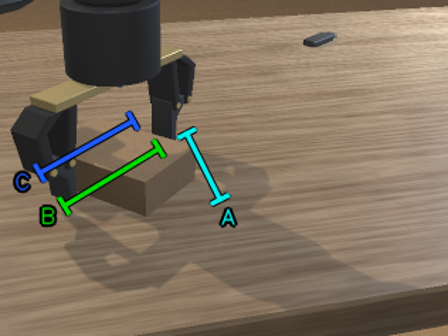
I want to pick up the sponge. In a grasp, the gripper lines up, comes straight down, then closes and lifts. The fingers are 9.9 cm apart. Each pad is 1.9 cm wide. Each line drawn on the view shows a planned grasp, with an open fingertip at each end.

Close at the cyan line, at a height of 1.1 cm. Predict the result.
It slips out as the fingers close.
